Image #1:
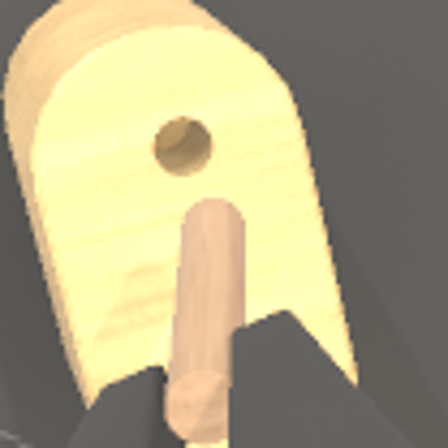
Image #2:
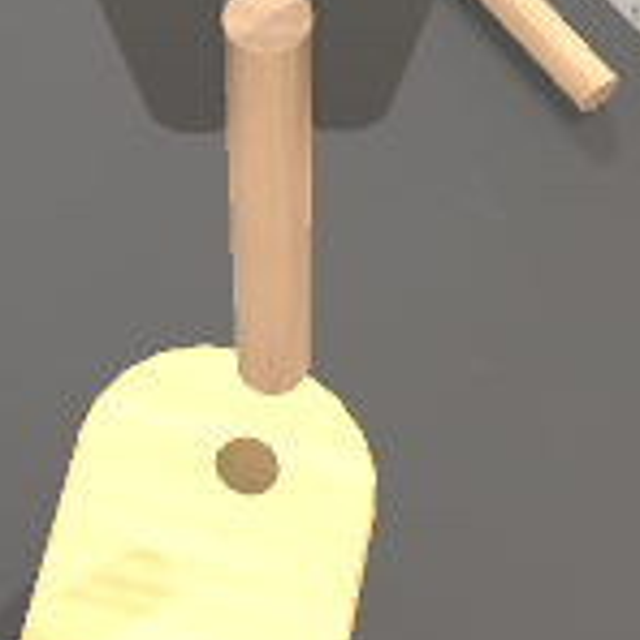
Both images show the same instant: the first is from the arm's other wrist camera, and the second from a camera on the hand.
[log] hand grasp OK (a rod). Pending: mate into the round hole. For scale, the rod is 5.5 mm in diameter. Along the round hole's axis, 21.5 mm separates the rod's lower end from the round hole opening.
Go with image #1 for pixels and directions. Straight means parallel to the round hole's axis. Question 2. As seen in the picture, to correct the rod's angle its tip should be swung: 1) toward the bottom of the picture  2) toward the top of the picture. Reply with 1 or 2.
1
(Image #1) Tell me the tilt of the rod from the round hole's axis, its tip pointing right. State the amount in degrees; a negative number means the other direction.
11
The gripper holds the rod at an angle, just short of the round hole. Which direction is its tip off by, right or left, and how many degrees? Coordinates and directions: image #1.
Right, 11 degrees
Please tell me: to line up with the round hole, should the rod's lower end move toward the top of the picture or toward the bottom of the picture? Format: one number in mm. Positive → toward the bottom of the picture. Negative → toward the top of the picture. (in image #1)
-2.8
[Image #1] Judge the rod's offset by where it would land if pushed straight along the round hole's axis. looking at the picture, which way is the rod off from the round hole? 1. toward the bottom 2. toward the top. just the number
1
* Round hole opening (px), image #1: (183, 146)
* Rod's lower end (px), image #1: (213, 228)
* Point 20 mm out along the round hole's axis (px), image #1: (220, 191)
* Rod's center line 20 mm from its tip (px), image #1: (210, 304)
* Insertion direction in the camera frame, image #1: [-0.19, -0.29, 0.94]
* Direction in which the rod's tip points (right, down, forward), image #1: [-0.01, -0.36, 0.93]
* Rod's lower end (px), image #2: (272, 364)
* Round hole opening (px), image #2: (247, 465)
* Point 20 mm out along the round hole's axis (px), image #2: (293, 351)
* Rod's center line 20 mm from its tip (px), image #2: (270, 217)
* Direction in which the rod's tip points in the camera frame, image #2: [0.00, 0.52, 0.85]
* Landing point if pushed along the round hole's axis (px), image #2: (224, 486)
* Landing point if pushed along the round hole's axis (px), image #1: (174, 176)
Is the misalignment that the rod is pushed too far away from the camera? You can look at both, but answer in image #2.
No
